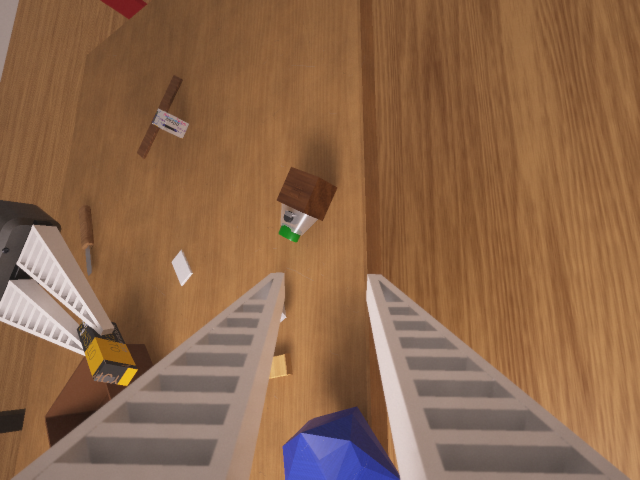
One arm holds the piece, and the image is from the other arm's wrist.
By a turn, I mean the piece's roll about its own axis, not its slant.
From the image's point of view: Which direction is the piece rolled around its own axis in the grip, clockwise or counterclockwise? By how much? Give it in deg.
Clockwise, 10°
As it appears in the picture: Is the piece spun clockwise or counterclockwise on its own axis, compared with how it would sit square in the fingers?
Clockwise
